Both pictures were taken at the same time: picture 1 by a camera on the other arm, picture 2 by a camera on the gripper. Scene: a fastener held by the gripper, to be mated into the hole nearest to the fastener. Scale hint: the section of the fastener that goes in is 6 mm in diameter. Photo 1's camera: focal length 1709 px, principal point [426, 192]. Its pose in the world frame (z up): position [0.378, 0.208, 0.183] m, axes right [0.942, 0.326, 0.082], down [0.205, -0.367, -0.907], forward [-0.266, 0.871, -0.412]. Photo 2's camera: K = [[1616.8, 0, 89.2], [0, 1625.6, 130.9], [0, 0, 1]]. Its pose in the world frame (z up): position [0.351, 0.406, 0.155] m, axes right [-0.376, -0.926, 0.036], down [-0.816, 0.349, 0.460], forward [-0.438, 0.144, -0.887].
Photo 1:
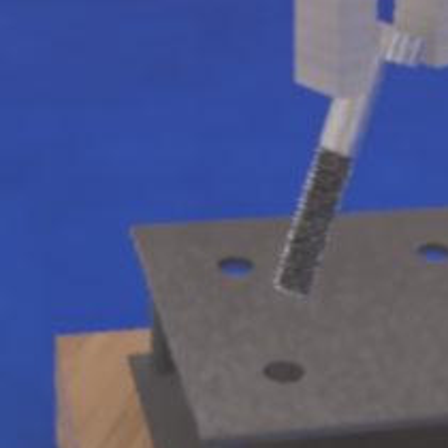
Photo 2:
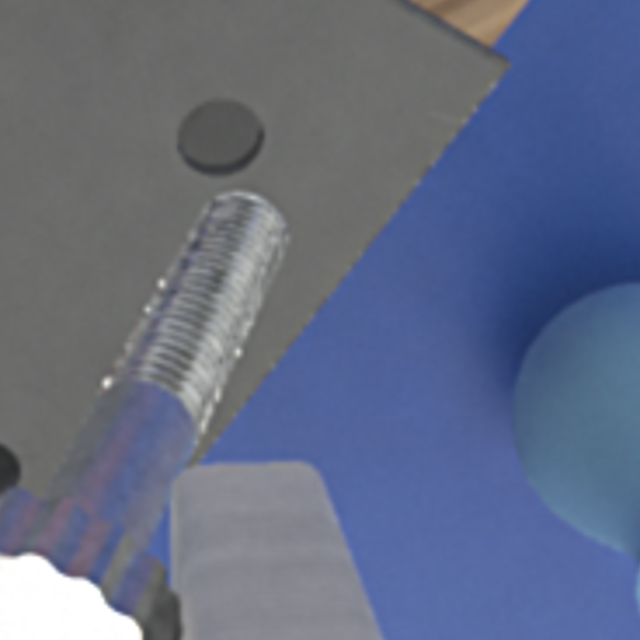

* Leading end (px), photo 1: [291, 290]
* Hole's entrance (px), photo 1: [283, 371]
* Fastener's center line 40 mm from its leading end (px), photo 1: [377, 30]
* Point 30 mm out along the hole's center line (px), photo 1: [293, 190]
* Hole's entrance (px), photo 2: [220, 138]
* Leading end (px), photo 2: [244, 230]
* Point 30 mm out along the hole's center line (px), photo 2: [276, 384]
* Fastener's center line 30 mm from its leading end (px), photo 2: [96, 520]
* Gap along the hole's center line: 14.0 mm
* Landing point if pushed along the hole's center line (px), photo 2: [220, 130]
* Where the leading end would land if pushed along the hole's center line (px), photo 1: [286, 373]
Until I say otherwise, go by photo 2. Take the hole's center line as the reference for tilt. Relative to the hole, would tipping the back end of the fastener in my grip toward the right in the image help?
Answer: Yes
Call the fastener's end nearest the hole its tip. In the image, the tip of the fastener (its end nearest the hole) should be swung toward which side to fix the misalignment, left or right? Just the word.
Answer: left
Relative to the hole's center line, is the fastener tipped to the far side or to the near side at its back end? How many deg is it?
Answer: Near side, 5.7°
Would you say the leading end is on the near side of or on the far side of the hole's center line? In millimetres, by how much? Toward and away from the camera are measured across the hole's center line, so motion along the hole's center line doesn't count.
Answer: Near side, 0.6 mm
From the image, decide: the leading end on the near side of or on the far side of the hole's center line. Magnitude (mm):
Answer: Near side, 0.6 mm
